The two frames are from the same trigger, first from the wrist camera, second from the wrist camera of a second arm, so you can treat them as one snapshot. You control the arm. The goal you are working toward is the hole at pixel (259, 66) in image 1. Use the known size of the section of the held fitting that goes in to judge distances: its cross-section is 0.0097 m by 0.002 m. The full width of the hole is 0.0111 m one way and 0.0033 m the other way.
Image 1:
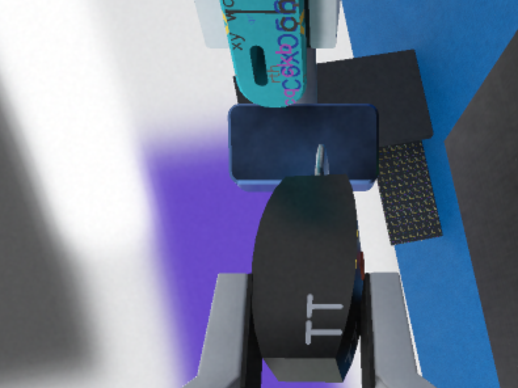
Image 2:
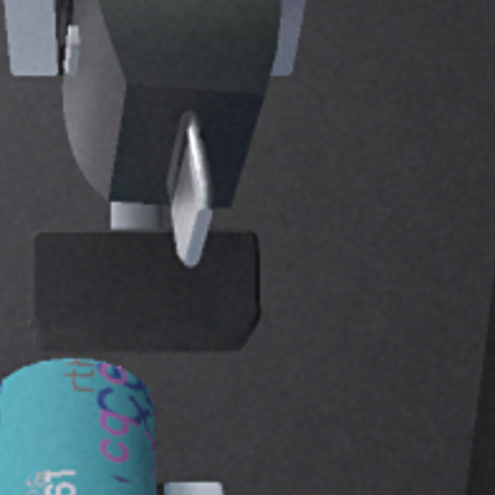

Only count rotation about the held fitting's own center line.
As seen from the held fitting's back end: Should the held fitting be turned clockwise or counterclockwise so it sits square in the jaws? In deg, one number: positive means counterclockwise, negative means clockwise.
-7

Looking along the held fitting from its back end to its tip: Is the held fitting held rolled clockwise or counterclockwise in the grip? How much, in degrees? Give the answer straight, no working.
7° counterclockwise

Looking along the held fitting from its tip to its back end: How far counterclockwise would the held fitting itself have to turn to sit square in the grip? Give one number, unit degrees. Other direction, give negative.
7
